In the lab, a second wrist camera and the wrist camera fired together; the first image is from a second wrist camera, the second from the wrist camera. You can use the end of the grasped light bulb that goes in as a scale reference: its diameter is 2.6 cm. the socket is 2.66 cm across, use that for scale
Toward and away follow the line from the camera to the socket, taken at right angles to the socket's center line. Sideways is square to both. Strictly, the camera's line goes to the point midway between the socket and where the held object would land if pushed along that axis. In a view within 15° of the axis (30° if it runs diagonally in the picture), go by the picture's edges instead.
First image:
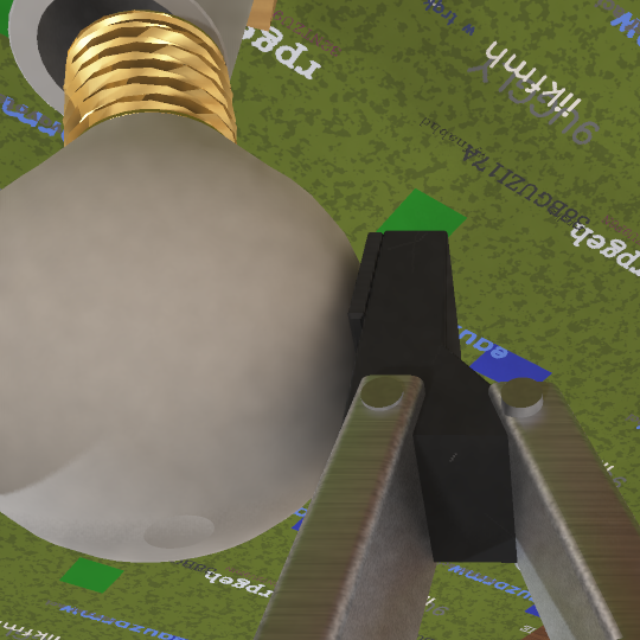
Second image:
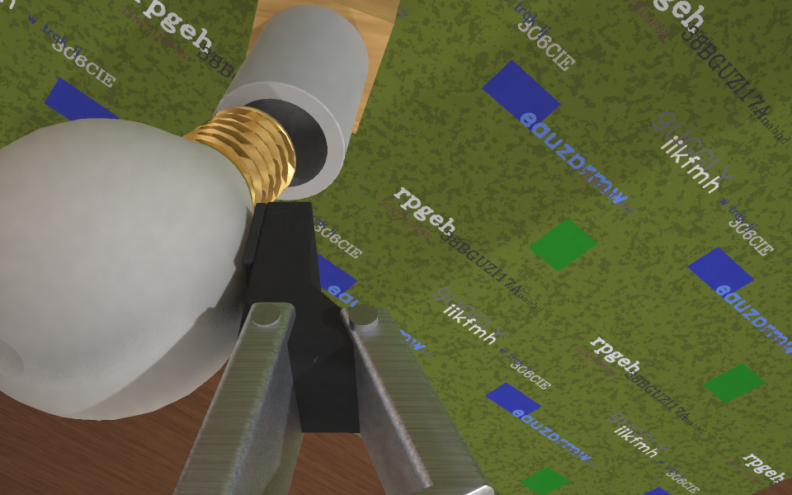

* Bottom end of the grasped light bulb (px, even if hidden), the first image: (148, 69)
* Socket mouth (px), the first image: (120, 57)
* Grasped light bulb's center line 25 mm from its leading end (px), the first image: (155, 172)
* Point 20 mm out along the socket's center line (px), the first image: (90, 125)
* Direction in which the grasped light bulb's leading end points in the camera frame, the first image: [-0.27, -0.77, 0.58]
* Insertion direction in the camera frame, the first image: [-0.07, -0.70, 0.71]
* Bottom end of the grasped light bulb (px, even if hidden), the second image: (252, 151)
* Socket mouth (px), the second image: (277, 144)
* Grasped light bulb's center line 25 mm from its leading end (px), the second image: (202, 192)
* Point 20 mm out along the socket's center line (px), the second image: (259, 187)
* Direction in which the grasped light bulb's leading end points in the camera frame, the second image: [0.30, -0.49, 0.82]
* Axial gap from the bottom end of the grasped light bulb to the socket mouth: 4 mm
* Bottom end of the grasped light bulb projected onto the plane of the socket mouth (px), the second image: (256, 143)
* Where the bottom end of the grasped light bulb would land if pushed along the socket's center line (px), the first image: (153, 56)
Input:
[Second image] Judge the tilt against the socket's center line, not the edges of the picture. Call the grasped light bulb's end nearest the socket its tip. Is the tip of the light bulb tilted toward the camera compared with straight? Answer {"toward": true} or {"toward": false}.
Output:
{"toward": false}
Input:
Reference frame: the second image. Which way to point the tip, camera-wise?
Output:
Toward the camera.
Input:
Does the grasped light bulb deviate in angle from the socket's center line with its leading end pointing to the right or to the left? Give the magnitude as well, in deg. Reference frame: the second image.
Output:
14.5 deg right
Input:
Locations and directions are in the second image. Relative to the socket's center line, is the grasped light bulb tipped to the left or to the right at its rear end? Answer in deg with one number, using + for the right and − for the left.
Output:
-14.5
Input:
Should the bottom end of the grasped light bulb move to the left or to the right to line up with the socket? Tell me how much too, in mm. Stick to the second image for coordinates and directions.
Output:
5 mm right
